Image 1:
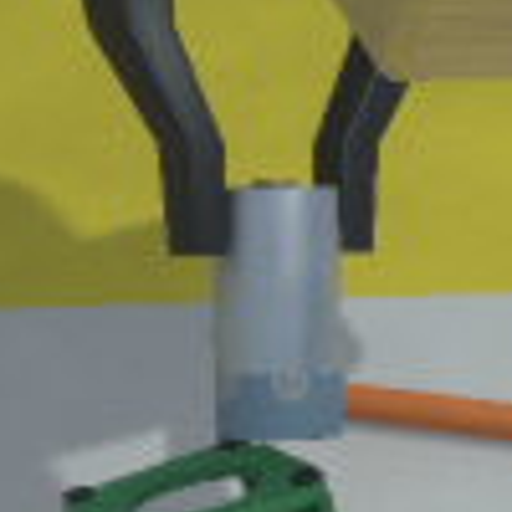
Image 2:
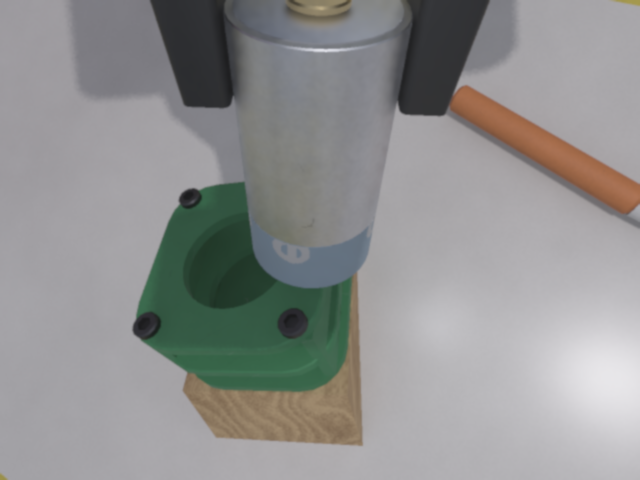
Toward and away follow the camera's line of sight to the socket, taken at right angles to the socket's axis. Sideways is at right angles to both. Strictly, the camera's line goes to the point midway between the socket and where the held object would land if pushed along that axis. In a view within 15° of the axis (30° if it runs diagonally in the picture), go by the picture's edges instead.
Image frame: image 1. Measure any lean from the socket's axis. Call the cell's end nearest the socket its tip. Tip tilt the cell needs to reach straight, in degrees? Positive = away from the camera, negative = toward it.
+11°
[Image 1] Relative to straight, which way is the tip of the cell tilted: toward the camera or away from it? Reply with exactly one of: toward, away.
toward
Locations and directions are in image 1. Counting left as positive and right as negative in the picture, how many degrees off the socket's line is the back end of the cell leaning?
-12°
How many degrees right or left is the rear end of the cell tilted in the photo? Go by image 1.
12° right.
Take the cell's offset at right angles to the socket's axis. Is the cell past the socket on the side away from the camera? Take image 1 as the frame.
Yes
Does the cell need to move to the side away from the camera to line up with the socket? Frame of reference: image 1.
No
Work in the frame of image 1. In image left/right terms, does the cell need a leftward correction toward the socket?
Yes
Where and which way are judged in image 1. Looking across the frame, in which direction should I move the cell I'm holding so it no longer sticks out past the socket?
To the left.
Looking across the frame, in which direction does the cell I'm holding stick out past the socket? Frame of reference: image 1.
To the right.
